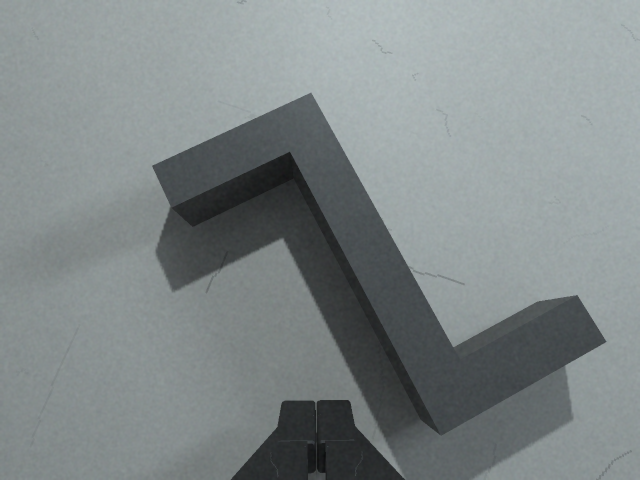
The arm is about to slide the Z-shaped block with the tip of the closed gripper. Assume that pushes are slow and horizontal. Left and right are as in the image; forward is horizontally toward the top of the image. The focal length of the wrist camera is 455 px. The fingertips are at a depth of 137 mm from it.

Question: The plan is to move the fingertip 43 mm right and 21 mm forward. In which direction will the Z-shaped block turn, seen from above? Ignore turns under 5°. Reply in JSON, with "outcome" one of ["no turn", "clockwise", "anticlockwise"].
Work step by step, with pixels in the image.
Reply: The push goes from [316, 413] to [455, 341].
In the image, it goes mostly right.
The center of mass is at [366, 257].
The push's line passes below the center of mass.
Pushing right, below the center of mass, turns it counterclockwise.
Answer: {"outcome": "anticlockwise"}
